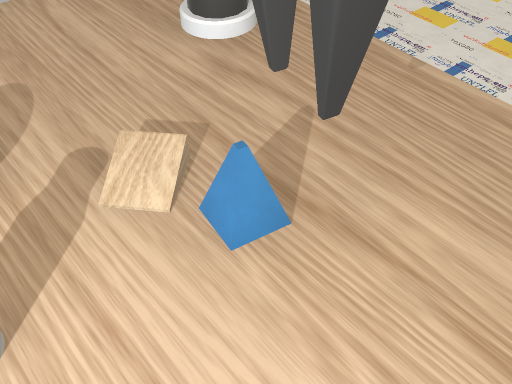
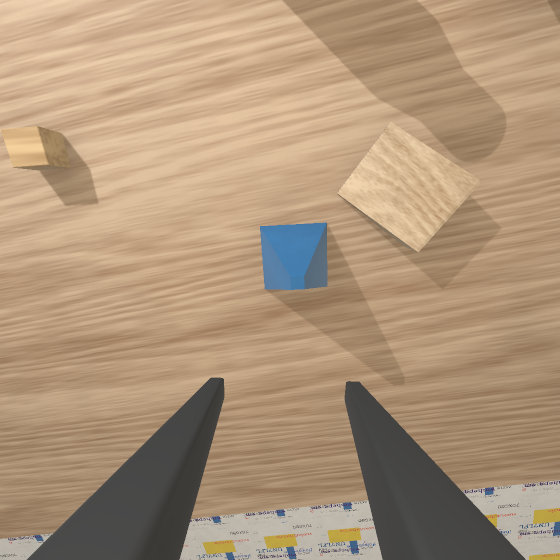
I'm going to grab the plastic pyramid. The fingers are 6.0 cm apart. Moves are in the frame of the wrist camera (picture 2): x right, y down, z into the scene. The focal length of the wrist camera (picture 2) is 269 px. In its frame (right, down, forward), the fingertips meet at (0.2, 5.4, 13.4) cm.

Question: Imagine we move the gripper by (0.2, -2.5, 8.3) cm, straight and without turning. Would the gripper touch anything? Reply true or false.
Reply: false

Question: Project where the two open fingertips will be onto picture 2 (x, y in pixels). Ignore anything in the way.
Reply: (248, 314) and (323, 316)

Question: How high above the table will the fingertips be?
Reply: 1.6 cm

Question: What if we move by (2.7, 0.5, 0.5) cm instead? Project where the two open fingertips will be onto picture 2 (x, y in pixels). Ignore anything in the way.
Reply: (278, 392) and (395, 395)

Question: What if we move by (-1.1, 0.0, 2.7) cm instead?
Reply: (214, 368) and (315, 371)
